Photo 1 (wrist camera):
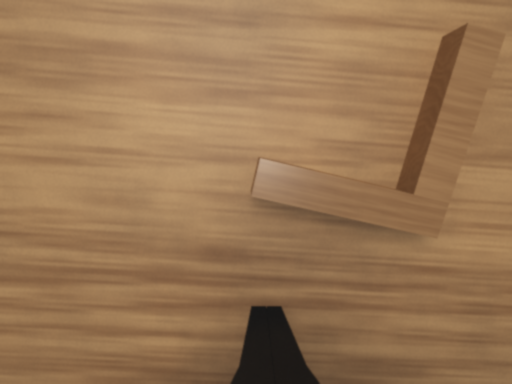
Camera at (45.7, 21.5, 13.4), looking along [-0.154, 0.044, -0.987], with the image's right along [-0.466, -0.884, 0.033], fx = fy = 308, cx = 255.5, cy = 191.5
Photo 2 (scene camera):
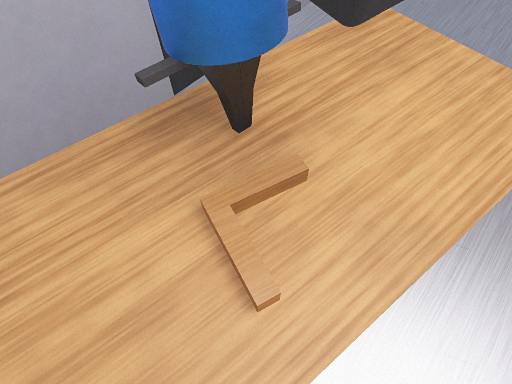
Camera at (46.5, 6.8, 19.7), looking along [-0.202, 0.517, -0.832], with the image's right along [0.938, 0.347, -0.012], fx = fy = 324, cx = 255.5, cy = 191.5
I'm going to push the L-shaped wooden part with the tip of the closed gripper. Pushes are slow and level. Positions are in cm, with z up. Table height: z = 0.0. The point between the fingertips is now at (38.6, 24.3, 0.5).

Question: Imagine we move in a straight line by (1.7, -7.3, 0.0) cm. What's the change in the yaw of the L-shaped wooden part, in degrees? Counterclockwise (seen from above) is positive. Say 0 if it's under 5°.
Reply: 12

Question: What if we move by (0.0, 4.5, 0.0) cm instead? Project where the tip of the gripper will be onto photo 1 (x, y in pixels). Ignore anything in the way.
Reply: (178, 357)
